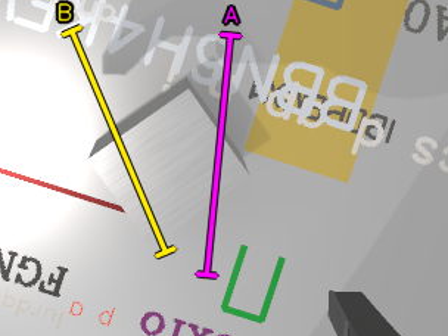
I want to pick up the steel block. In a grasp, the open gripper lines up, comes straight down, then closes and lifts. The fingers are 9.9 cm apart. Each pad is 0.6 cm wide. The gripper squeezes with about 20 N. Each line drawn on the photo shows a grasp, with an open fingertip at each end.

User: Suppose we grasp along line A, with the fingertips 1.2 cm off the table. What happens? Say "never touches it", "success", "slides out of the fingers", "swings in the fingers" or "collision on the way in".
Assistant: slides out of the fingers
